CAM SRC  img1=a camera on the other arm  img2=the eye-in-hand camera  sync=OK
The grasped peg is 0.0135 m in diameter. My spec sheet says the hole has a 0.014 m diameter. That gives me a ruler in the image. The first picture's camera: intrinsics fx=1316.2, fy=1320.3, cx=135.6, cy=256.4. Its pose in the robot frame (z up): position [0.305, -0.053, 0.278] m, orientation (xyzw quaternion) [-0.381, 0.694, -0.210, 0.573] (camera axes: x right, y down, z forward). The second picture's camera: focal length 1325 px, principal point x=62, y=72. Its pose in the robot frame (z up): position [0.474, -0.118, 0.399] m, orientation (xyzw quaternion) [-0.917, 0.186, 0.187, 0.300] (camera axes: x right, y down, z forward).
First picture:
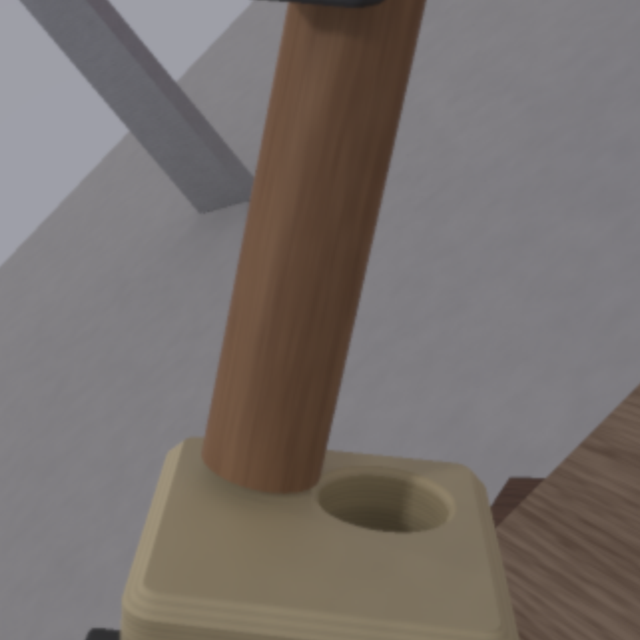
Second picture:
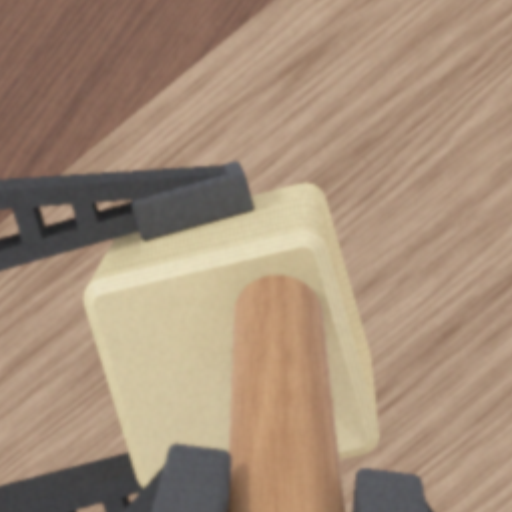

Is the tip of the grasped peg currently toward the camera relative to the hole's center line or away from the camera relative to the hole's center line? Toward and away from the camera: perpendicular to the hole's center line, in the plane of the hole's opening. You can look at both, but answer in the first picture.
Away

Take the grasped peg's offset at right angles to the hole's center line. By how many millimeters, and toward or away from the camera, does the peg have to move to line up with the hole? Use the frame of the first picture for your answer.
2.9 mm toward the camera.

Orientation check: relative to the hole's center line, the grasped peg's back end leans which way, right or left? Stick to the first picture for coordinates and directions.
Right

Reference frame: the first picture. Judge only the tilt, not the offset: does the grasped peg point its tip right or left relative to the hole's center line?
Left

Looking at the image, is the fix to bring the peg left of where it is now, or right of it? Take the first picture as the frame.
The fix is to bring it right.

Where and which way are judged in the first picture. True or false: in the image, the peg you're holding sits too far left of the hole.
True

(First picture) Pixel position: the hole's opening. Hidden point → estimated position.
x=383, y=497

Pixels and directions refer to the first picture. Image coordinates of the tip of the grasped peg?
x=260, y=464

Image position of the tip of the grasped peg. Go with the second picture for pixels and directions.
x=278, y=315

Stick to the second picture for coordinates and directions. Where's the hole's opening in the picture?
x=282, y=400

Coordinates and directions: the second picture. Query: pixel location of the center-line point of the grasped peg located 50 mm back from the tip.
x=284, y=499

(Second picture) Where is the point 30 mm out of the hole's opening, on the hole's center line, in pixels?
x=276, y=486

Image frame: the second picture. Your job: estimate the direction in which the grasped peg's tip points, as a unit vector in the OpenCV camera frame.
[0.14, -0.25, 0.96]

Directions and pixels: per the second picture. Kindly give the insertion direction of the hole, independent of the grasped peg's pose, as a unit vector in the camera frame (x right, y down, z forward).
[0.19, -0.14, 0.97]

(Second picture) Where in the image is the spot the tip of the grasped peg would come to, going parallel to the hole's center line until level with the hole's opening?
x=278, y=313

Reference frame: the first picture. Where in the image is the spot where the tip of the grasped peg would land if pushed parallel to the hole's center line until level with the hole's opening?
x=260, y=471
